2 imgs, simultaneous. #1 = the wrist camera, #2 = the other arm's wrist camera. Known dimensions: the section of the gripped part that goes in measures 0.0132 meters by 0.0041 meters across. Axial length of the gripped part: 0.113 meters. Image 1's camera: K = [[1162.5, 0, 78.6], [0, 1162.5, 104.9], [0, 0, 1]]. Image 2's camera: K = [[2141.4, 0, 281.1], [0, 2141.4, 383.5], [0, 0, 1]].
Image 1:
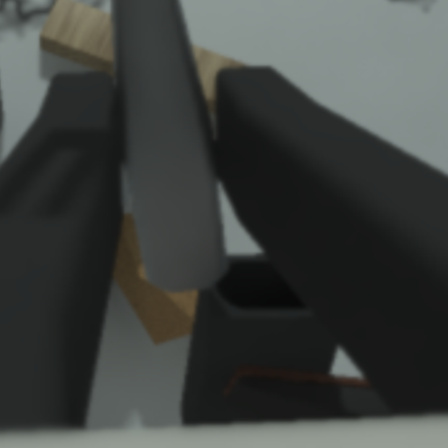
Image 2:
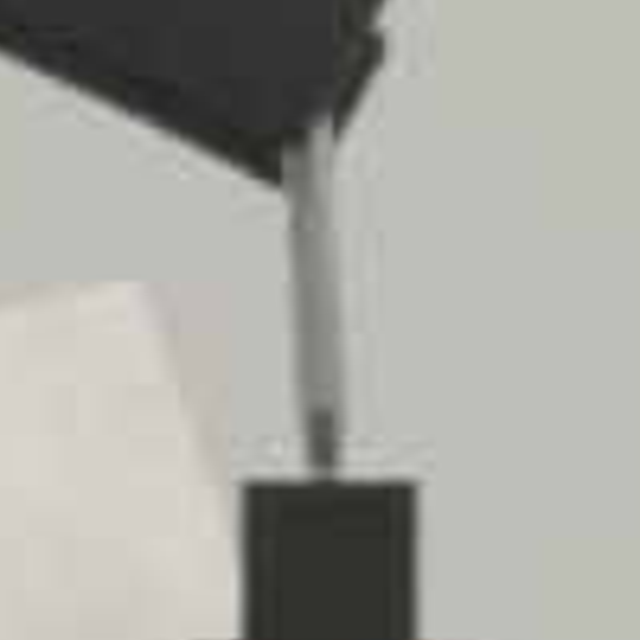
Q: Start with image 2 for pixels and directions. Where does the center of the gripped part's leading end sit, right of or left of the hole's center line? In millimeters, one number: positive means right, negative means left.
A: -0.4

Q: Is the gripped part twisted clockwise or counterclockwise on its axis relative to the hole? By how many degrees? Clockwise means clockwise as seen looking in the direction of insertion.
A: 0.0°

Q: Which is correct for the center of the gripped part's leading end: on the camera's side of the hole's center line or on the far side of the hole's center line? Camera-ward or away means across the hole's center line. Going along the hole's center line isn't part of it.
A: Far side

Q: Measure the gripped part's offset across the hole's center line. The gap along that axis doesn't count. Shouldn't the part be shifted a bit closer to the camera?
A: Yes

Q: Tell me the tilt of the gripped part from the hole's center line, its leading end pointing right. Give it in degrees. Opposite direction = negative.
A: +3.4

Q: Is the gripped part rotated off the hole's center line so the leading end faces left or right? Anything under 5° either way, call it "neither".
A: neither

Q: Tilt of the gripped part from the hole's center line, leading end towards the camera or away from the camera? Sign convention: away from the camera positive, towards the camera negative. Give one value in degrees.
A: -10.6

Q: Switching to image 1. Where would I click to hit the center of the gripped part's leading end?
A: [188, 284]

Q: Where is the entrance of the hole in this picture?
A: [274, 284]

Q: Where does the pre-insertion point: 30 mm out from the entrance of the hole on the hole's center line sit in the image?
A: [303, 154]

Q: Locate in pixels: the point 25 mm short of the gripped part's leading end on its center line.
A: [173, 187]

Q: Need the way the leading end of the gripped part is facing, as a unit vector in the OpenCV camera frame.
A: [0.16, 0.68, 0.72]

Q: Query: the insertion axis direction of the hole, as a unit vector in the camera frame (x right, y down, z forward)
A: [-0.03, 0.73, 0.68]

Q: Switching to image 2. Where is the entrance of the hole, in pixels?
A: [330, 482]

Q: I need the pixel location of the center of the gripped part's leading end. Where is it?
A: [325, 473]

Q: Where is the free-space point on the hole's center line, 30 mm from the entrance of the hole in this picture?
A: [333, 100]

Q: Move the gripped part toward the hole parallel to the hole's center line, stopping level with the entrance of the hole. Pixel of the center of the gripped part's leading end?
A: [325, 484]

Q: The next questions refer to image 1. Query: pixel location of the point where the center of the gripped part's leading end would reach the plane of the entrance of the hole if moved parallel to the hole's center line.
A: [188, 288]

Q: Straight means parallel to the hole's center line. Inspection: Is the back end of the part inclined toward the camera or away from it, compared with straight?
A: The back end is inclined 6.2° toward the camera.

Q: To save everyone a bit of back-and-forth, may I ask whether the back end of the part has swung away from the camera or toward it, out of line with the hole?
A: Toward
